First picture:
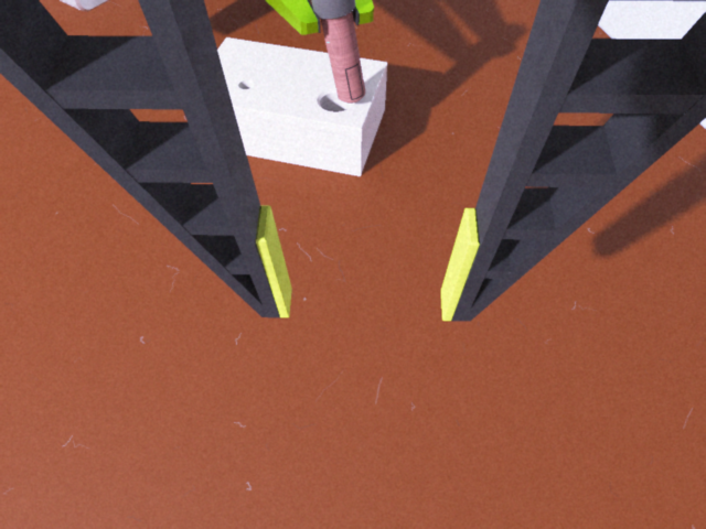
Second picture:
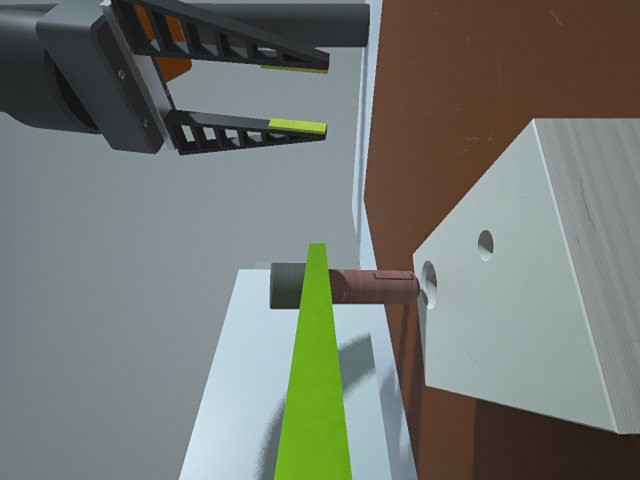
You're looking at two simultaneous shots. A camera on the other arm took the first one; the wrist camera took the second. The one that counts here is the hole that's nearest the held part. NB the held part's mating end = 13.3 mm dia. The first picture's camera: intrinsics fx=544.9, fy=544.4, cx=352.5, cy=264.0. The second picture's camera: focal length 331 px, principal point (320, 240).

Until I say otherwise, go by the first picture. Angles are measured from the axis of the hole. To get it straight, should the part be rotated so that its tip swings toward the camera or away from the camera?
Away from the camera

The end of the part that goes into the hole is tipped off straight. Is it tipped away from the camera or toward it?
toward

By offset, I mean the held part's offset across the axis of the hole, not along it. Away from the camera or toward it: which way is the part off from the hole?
toward

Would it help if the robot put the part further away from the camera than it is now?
Yes

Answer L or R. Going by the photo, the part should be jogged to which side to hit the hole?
L

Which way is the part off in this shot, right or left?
It's off to the right.

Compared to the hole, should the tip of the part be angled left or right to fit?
Left.

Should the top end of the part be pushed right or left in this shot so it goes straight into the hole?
Right.

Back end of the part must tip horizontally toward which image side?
Right
